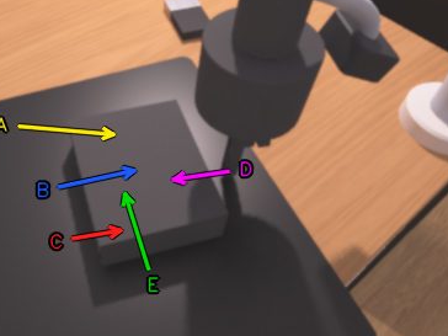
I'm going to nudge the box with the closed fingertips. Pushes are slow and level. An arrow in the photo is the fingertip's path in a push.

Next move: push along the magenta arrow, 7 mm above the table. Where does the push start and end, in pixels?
From (228, 171) to (173, 179)

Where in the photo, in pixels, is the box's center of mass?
(142, 176)

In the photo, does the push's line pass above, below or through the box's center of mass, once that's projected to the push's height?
Through it

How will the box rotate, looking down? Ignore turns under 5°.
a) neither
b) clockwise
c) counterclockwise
a
